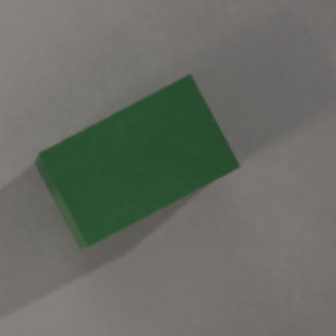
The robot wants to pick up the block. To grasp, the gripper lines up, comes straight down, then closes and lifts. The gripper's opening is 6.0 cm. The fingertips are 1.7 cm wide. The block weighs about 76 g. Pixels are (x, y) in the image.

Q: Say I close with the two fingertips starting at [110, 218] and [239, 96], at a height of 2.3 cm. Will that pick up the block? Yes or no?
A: No
